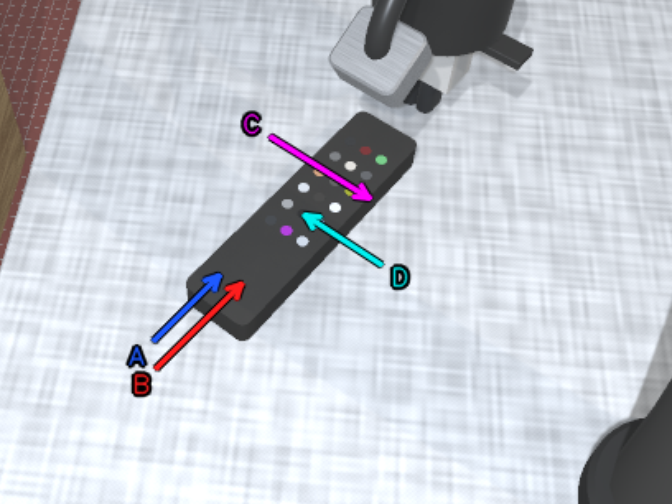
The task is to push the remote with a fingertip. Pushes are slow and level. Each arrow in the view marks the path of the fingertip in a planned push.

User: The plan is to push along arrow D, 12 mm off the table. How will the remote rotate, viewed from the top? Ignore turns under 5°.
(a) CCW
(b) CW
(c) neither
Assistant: c
